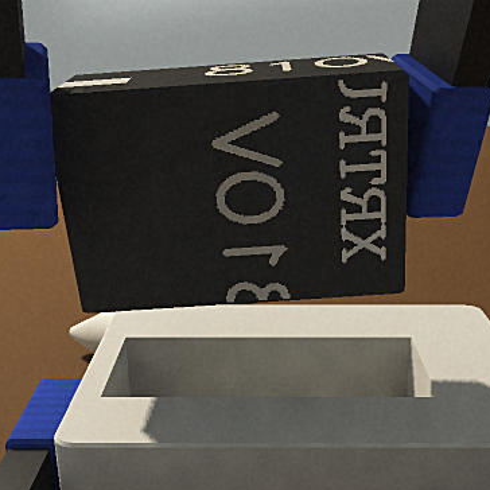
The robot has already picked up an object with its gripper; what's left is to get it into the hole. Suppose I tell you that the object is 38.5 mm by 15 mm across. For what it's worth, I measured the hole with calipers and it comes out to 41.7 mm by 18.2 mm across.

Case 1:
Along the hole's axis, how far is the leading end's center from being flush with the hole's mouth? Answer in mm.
12 mm
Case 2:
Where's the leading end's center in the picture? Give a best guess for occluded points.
(244, 280)
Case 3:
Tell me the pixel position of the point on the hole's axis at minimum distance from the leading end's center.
(269, 280)
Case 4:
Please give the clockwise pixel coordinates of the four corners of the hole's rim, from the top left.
(125, 336), (411, 336), (438, 396), (100, 396)
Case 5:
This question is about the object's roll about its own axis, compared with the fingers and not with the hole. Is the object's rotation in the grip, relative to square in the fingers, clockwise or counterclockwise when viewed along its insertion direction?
Clockwise
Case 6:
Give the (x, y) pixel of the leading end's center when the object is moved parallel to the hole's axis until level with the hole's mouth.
(245, 364)
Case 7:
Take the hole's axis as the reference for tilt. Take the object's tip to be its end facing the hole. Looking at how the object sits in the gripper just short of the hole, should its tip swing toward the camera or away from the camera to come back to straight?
Its tip should swing 4° toward the camera.
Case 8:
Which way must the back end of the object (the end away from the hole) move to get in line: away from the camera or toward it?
Away from the camera
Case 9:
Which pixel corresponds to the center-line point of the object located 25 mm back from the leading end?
(226, 78)
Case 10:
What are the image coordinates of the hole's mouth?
(268, 364)
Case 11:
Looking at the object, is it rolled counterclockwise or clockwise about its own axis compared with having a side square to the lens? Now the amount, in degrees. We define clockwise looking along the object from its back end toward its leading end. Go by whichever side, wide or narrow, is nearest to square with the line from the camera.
clockwise, 3°
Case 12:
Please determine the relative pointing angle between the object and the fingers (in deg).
12°
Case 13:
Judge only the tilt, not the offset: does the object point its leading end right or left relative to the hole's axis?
right
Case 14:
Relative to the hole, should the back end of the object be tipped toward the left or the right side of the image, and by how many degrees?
Toward the right side, 4 degrees
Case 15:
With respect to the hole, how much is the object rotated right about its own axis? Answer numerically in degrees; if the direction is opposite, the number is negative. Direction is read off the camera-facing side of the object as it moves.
0
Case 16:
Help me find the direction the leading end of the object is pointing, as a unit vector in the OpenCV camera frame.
[0.07, 0.89, 0.45]
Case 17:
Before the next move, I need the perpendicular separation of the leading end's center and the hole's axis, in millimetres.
3 mm
